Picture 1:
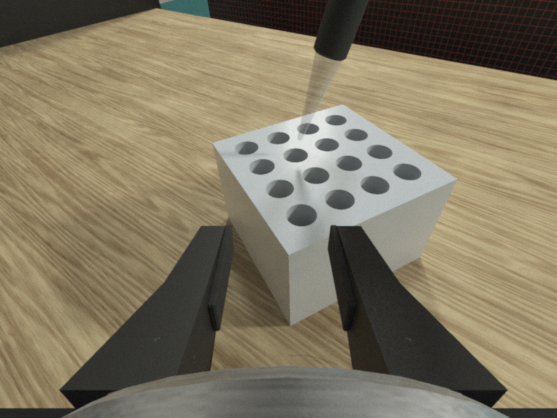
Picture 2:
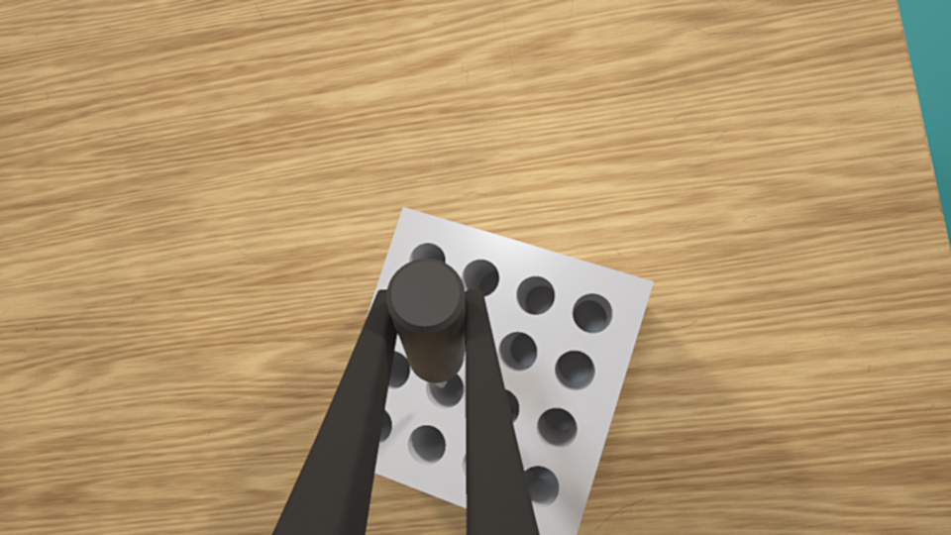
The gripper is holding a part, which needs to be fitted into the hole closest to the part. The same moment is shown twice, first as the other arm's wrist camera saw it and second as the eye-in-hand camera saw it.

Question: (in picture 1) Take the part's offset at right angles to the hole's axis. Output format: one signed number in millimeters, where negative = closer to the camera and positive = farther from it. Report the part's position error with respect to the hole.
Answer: 1.1
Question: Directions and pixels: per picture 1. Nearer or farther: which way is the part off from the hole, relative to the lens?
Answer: Farther
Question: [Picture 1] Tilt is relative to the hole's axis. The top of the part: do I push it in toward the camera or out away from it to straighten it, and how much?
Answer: In toward the camera, 4 degrees
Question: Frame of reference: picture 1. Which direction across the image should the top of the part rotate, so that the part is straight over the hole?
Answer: Left
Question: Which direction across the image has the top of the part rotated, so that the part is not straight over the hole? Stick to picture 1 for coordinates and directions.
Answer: Right
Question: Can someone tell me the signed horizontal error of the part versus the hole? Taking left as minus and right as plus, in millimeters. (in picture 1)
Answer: +1.8 mm
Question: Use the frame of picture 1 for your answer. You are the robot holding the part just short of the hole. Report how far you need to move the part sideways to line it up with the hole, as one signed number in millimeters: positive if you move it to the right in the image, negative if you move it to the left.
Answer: -1.8 mm
